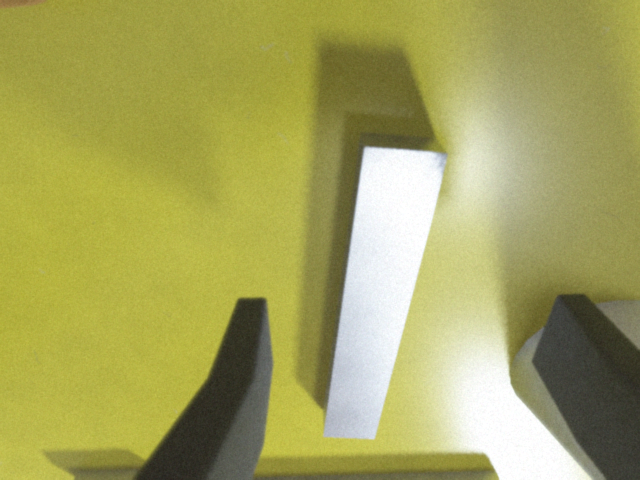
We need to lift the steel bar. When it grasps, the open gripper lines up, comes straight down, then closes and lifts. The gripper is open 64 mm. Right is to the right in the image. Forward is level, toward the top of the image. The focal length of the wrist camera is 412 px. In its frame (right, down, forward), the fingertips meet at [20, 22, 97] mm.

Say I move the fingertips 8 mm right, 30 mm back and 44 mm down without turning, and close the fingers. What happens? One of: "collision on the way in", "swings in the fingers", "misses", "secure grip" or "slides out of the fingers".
secure grip

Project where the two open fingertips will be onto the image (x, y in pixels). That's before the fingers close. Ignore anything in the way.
[309, 304] and [485, 302]
